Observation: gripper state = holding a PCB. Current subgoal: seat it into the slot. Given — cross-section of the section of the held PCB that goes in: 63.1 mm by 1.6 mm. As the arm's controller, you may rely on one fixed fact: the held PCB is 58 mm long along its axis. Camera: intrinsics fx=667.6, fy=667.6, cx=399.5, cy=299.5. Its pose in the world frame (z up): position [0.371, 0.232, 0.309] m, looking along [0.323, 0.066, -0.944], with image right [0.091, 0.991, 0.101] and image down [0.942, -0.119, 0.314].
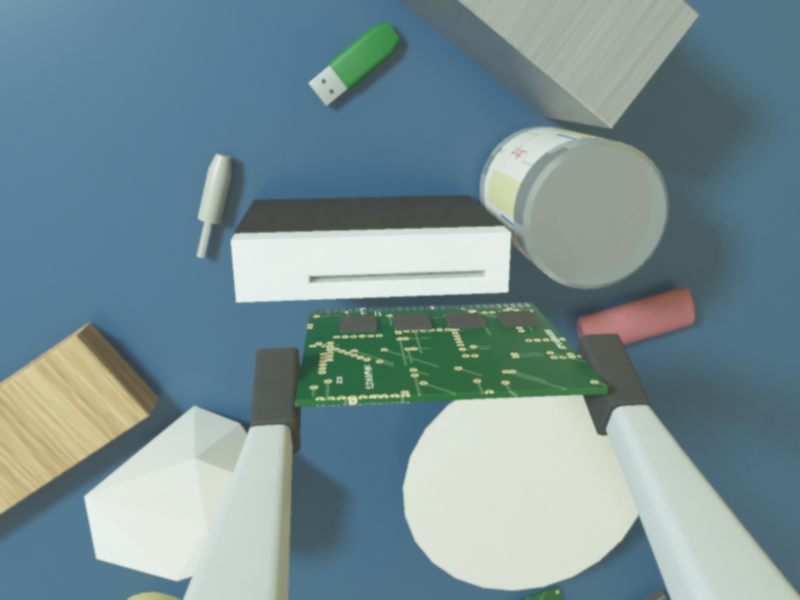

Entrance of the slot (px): (399, 277)
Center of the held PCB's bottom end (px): (422, 308)
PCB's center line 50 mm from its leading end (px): (448, 380)
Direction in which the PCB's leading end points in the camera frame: [-0.08, -0.29, 0.95]
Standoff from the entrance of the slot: 52 mm
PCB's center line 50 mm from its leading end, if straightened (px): (453, 385)
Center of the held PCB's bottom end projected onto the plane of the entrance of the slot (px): (403, 260)

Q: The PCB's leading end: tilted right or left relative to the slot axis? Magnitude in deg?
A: Right, 1°

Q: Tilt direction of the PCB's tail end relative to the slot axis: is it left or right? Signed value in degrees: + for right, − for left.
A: -1

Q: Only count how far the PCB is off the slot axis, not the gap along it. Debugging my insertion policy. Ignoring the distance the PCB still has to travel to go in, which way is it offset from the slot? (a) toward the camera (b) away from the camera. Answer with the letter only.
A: a

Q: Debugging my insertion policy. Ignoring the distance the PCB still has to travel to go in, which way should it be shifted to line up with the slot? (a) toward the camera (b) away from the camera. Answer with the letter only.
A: b

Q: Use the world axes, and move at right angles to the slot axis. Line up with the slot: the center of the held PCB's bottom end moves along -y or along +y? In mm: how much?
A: -y, 2 mm

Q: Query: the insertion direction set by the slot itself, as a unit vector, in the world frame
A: [0.00, 0.00, -1.00]

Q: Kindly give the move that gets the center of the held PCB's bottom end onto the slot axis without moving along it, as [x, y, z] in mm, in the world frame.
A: [5.8, -1.9, 0.0]

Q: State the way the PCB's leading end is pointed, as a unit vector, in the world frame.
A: [0.03, 0.02, -1.00]

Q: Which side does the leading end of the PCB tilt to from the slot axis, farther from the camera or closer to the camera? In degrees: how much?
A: Farther, 2°

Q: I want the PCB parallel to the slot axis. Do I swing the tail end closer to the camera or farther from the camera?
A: Farther

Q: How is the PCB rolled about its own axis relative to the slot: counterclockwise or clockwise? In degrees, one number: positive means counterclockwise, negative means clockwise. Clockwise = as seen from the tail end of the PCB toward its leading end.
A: 0
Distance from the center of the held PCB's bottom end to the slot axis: 6 mm
